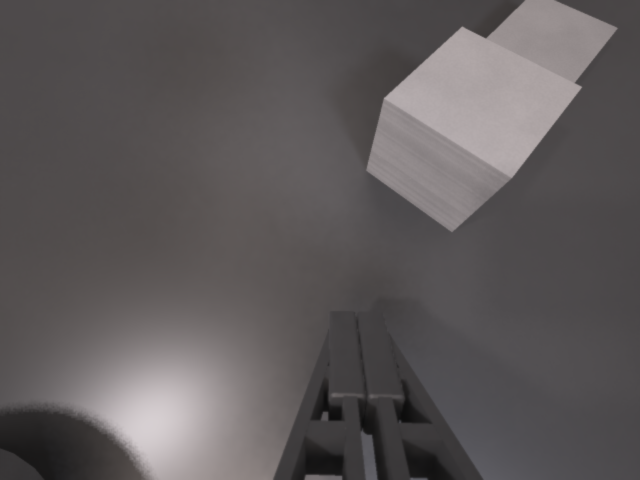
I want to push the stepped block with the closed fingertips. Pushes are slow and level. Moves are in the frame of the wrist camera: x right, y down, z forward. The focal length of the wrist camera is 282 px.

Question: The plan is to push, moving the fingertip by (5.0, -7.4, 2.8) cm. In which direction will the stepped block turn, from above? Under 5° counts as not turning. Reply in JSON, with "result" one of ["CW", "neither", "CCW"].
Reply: {"result": "neither"}

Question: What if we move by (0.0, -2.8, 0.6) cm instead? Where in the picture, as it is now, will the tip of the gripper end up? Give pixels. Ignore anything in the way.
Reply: (352, 238)
